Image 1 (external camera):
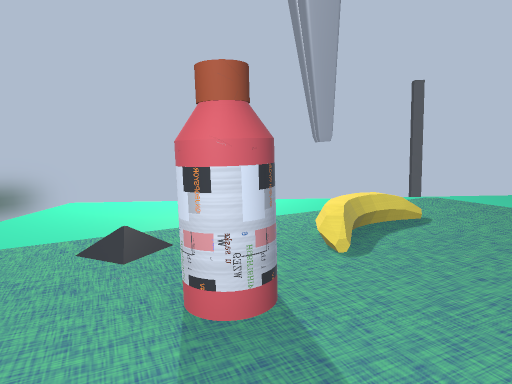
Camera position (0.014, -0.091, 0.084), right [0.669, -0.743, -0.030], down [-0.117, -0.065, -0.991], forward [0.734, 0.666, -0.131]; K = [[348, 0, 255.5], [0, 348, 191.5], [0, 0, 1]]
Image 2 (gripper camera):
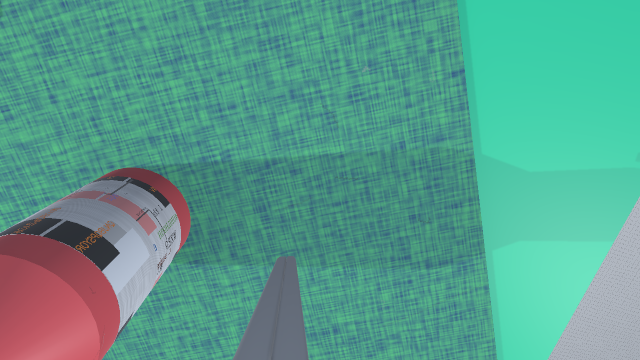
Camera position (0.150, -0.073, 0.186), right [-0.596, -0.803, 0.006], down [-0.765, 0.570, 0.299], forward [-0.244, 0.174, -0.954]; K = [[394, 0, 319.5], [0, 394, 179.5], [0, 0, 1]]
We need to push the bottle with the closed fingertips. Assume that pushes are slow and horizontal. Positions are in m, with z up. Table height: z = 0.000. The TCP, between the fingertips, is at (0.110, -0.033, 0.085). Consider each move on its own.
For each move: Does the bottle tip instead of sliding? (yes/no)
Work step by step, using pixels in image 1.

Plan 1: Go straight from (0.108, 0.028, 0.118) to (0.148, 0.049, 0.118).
Center of mass: (227, 204)
Path: (191, 66) to (226, 84)
The push is 0.118 m up, and the edge of the base is 0.026 m past the center of mass.
Tipping takes table friction over about 0.2, and most tables have more.
Answer: yes

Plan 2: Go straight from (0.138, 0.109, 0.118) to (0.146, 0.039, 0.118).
Center of mass: (227, 204)
Path: (150, 94) to (238, 79)
The push is 0.118 m up, and the edge of the base is 0.026 m past the center of mass.
Tipping takes table friction over about 0.2, and most tables have more.
Answer: yes
